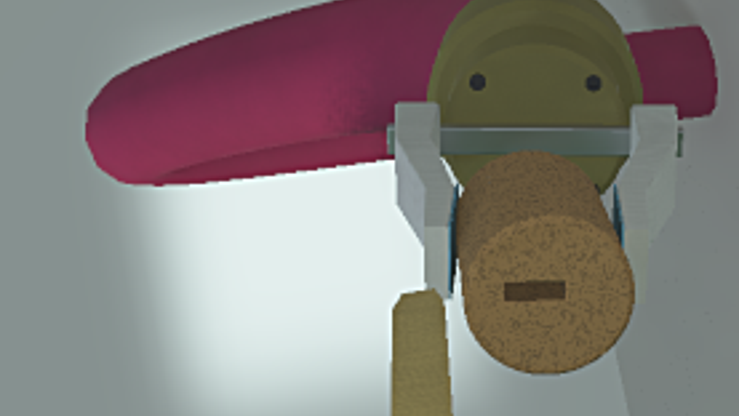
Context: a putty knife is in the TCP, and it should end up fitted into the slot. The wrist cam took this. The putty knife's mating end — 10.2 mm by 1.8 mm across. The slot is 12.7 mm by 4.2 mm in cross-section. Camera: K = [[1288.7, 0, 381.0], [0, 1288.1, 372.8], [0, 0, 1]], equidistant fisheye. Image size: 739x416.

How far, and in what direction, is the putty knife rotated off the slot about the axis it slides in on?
8 degrees counterclockwise

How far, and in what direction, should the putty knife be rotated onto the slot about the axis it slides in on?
8 degrees clockwise

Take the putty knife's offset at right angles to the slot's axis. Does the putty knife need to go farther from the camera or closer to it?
Farther from the camera, by 5 mm.

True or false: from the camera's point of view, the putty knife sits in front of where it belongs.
True

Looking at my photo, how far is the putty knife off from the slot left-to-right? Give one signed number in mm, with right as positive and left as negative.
-24 mm

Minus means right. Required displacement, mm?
-24 mm
